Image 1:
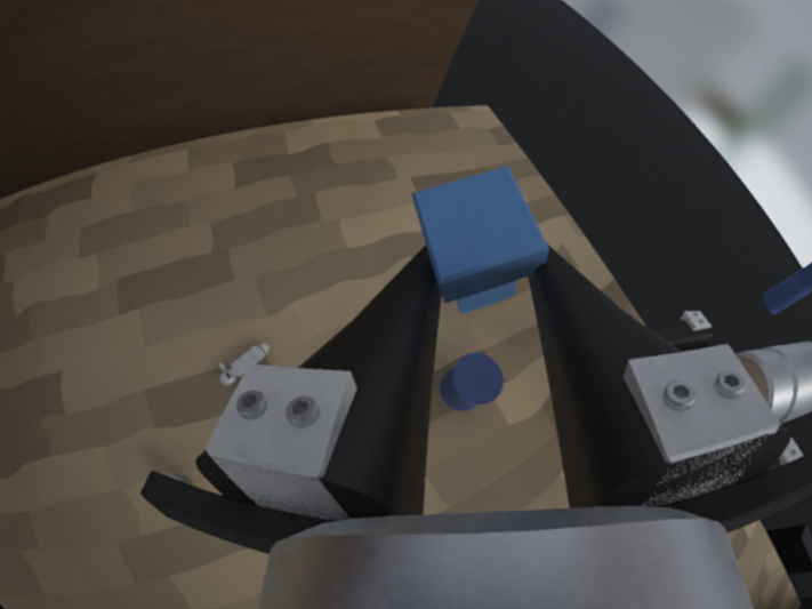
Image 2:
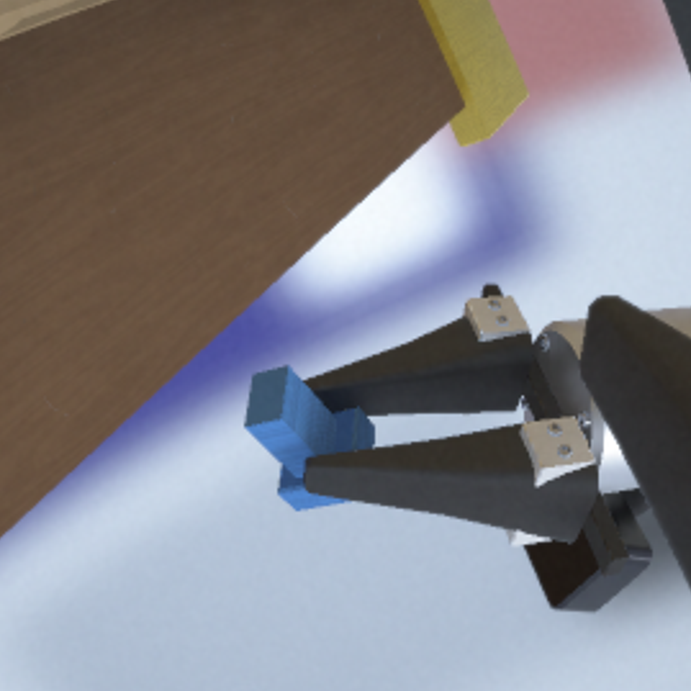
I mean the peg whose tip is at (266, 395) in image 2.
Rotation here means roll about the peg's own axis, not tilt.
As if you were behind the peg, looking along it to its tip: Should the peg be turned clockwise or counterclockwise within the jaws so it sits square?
clockwise
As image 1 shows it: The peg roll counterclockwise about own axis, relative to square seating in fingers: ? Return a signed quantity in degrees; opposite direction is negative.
17
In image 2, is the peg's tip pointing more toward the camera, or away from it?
toward
